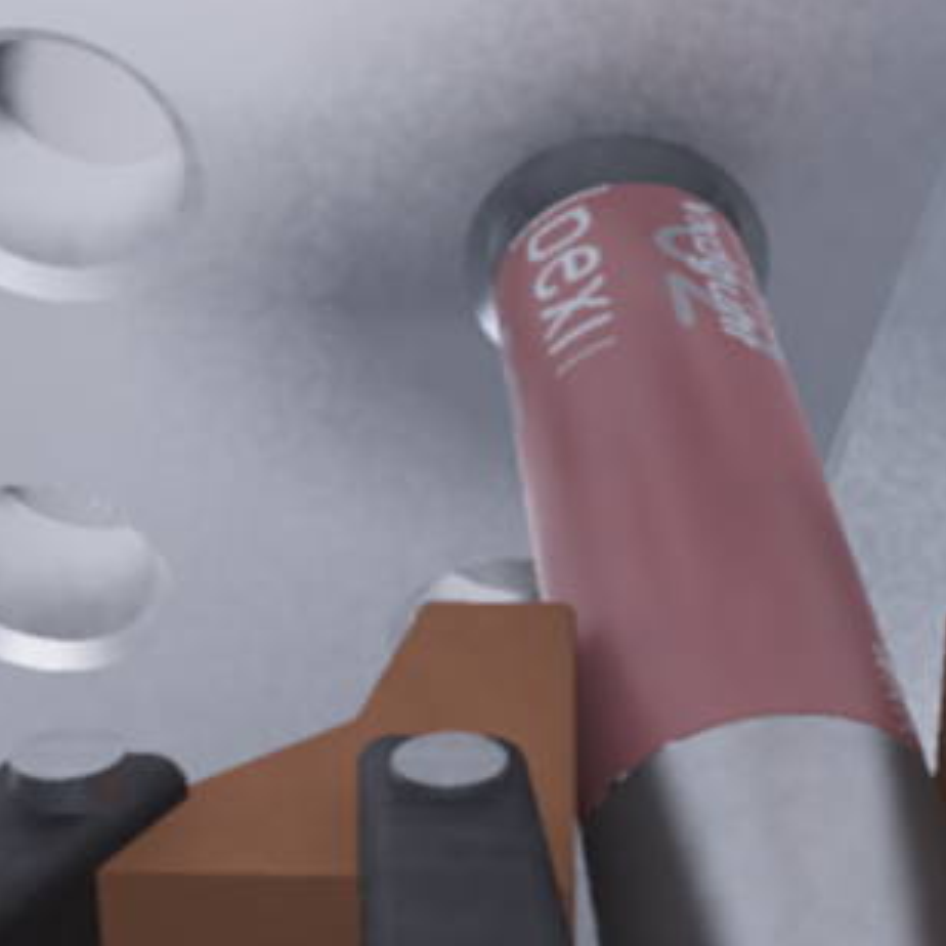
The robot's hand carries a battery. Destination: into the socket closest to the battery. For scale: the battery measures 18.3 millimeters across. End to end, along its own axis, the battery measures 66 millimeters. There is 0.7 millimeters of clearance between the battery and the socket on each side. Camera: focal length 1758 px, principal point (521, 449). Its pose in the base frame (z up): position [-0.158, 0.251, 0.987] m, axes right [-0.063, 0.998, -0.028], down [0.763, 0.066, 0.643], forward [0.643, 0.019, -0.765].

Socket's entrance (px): (615, 268)
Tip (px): (620, 290)
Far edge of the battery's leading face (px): (623, 389)
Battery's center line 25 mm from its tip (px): (682, 527)
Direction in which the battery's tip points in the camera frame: [-0.11, -0.65, 0.76]
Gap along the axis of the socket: 8.1 mm
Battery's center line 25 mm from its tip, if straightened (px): (627, 526)
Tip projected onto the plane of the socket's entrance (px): (619, 228)
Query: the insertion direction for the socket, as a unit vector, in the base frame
[0.00, 0.00, -1.00]
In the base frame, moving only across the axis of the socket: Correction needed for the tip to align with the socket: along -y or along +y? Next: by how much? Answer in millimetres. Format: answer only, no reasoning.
0.1 mm +y
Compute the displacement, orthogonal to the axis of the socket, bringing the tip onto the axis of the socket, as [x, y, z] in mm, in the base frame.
[3.6, 0.1, 0.0]
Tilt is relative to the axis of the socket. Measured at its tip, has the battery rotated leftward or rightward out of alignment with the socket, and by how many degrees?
Leftward, 8°
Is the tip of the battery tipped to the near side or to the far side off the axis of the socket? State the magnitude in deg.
1 deg to the near side
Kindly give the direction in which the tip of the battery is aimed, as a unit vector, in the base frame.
[0.00, -0.13, -0.99]
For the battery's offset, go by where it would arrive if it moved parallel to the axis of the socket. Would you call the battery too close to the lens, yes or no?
Yes
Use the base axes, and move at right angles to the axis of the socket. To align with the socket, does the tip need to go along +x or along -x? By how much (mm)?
3.6 mm +x
